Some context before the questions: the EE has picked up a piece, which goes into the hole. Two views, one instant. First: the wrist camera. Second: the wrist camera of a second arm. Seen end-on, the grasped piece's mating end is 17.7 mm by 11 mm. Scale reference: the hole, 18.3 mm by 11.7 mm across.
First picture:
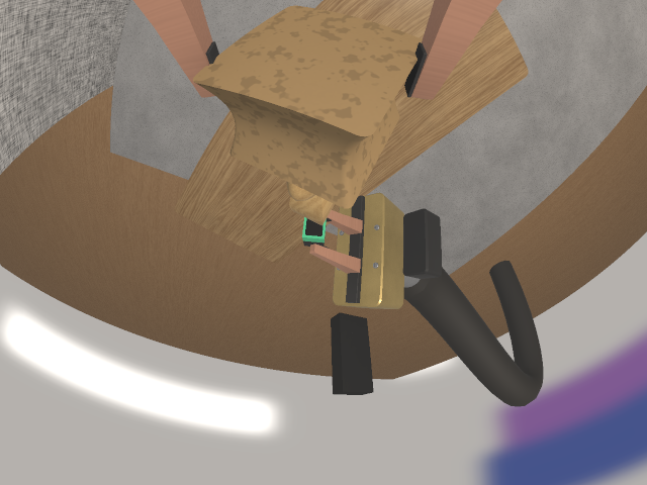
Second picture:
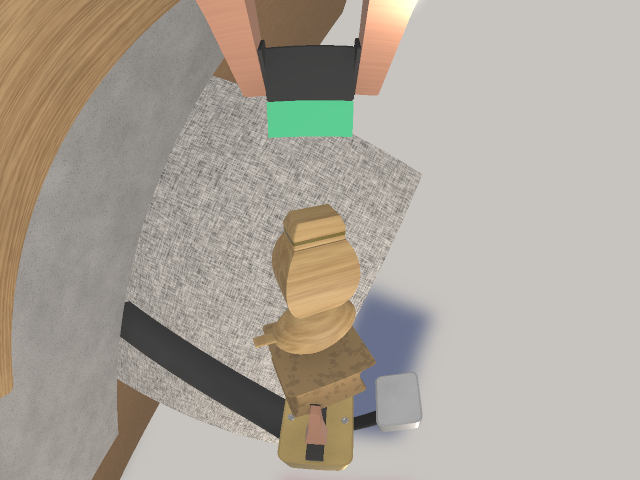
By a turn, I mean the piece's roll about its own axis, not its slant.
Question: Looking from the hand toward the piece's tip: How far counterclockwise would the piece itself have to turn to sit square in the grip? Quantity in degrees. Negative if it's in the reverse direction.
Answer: 27
